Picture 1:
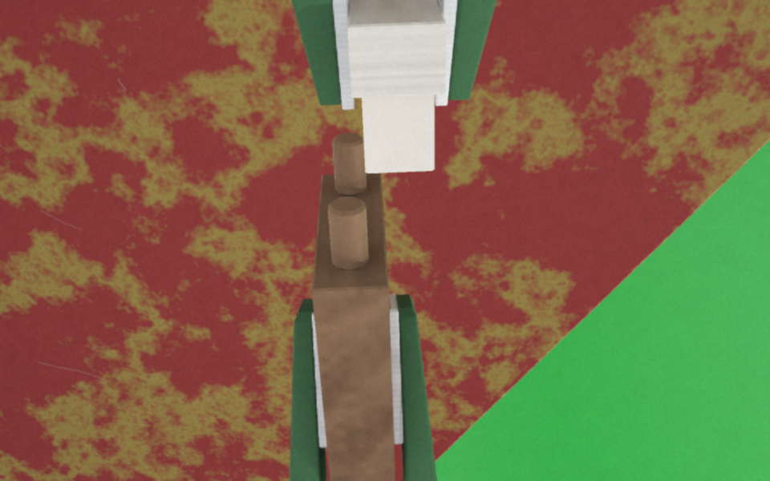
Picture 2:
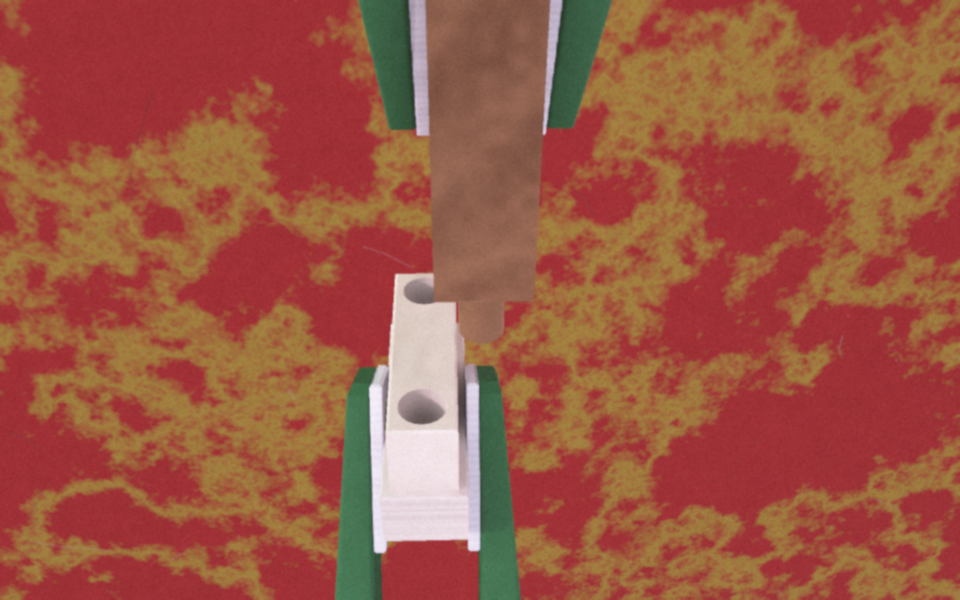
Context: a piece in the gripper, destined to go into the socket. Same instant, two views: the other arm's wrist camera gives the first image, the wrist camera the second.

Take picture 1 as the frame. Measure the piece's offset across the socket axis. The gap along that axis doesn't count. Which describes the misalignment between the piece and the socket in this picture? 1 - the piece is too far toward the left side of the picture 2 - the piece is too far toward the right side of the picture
1
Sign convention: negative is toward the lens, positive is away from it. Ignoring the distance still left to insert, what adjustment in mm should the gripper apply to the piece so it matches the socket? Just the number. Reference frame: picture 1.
-5
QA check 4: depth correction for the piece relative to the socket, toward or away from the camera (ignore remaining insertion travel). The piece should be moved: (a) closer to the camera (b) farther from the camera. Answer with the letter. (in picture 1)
a
